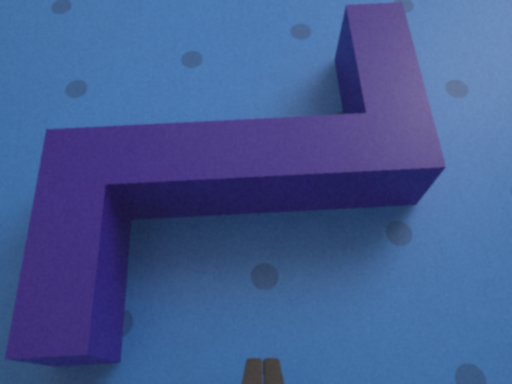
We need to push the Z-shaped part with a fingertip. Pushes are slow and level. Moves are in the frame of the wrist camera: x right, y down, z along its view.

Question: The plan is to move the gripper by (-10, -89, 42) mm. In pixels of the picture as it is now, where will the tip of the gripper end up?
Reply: (233, 86)

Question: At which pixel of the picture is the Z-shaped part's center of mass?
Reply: (242, 169)

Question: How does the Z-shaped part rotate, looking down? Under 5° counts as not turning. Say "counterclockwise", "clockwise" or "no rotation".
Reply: no rotation
